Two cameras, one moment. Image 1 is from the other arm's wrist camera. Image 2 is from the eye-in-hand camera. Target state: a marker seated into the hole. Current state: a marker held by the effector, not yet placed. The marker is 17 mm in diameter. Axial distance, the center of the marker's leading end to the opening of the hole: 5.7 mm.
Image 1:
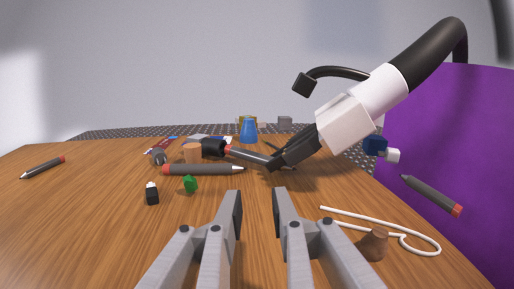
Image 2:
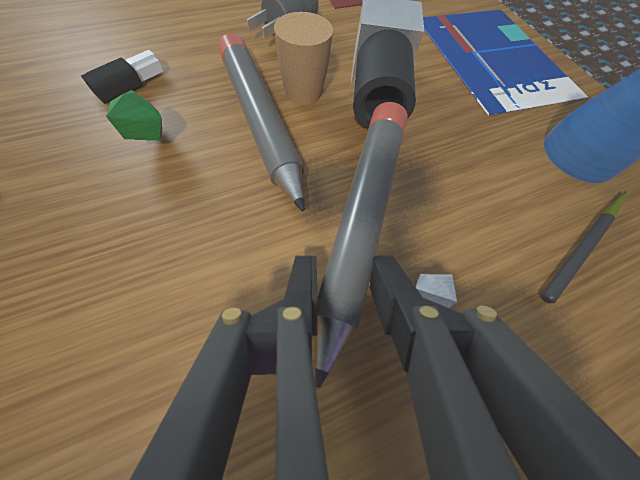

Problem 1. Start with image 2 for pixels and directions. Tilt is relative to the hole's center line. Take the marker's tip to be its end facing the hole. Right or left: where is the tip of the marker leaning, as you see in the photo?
right

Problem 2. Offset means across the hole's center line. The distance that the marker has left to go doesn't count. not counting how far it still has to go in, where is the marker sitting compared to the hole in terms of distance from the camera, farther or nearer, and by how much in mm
farther, 2 mm

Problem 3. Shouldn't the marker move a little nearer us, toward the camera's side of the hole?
Yes

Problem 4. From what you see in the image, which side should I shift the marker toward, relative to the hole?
The left

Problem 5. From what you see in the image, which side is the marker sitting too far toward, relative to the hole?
The right

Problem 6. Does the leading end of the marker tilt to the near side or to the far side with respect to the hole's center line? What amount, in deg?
0 deg

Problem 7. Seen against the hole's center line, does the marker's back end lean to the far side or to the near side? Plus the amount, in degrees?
0 deg
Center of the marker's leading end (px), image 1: (226, 149)
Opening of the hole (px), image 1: (223, 148)
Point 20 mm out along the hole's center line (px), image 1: (233, 150)
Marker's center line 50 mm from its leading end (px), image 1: (251, 156)
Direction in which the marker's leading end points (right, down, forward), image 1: [-0.84, -0.23, 0.50]
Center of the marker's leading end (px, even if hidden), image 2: (390, 115)
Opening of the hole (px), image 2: (383, 105)
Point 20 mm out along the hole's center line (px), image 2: (383, 134)
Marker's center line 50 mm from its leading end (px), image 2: (368, 197)
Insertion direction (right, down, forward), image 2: [0.11, -0.89, 0.44]
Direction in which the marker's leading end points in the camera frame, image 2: [0.29, -0.87, 0.39]
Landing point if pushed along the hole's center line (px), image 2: (390, 107)
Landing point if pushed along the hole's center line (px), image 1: (224, 148)
